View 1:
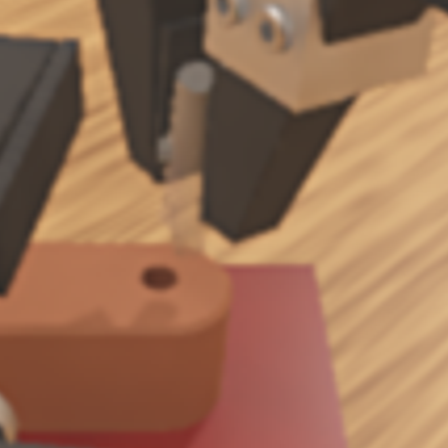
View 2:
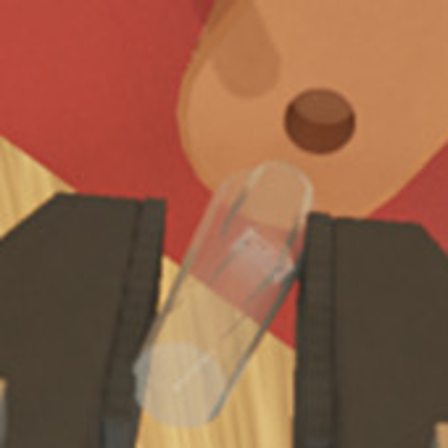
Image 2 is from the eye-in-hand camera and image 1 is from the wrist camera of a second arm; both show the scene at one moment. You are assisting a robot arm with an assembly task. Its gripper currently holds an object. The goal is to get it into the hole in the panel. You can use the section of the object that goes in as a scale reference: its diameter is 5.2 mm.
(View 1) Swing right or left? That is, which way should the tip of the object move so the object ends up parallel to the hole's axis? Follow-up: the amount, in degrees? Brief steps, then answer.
Tip at [188, 245]
30 mm back along its center line: [198, 91]
If it were straight, that would be at [201, 76]
The difference has a component of 2.3 px left
At about 7.55 px/mm, that's 2.3 / 7.55 = 0.3 mm
Its tail end leans asin(0.3 / 30) = 1° that way, so its tip points right
Answer: left, 1 deg
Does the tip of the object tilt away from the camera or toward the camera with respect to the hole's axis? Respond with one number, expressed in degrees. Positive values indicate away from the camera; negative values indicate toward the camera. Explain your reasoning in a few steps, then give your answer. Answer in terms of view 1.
If it were straight, the object would be seen about 49° from end-on
It's seen about 42° from end-on
Its tail end leans 49 - 42 = 7° toward the camera, so its tip points away from the camera
Answer: 7
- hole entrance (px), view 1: [159, 277]
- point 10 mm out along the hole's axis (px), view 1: [162, 227]
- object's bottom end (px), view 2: [279, 191]
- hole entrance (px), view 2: [319, 121]
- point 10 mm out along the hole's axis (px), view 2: [309, 174]
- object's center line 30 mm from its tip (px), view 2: [189, 366]
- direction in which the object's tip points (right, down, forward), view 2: [0.28, -0.42, 0.86]
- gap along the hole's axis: 6.6 mm
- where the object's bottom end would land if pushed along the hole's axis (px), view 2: [287, 156]
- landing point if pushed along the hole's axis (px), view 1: [185, 278]
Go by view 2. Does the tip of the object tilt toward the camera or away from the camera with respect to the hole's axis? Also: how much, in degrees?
away, 4 deg
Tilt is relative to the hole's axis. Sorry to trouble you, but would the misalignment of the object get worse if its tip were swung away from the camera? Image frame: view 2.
Yes
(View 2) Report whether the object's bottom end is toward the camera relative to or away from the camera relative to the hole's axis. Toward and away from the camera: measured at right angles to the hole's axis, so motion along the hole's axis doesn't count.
away
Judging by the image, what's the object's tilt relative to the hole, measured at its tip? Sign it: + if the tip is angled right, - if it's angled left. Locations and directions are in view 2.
5°
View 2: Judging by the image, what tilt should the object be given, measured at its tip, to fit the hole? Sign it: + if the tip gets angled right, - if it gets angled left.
-5°
